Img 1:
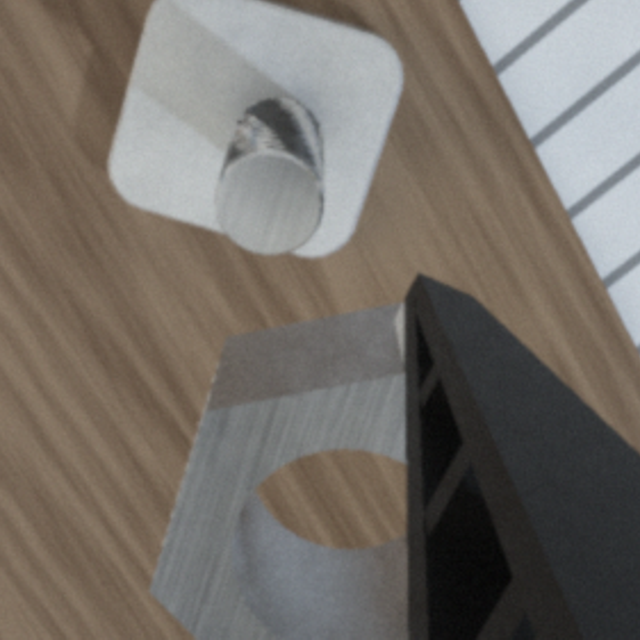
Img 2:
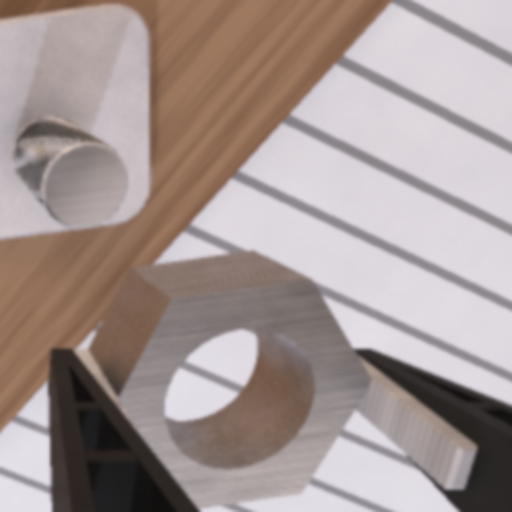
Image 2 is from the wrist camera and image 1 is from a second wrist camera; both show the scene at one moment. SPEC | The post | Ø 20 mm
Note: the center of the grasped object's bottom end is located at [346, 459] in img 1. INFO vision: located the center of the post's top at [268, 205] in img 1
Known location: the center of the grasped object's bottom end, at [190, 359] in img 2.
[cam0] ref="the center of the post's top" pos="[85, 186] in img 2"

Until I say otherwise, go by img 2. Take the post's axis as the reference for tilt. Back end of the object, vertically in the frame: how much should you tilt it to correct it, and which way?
3°, down
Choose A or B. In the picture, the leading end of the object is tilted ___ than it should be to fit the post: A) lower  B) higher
A
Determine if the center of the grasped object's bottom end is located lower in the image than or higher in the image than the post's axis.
lower
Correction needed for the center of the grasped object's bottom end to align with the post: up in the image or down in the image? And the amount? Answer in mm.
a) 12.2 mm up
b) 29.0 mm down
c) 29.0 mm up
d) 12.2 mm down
a
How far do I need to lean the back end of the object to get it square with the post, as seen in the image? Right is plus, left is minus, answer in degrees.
-3°
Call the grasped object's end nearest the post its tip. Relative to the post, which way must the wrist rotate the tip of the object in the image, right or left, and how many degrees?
Right, 3 degrees
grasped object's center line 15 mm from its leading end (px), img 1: [347, 544]
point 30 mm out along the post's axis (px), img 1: [259, 271]
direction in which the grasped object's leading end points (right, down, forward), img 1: [0.07, -0.15, 0.99]
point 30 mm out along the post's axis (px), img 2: [122, 218]
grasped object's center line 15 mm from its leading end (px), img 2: [233, 395]
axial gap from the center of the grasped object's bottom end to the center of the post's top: 71.0 mm
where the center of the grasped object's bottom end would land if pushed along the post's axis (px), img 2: [84, 240]
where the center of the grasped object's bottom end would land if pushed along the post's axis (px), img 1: [334, 228]
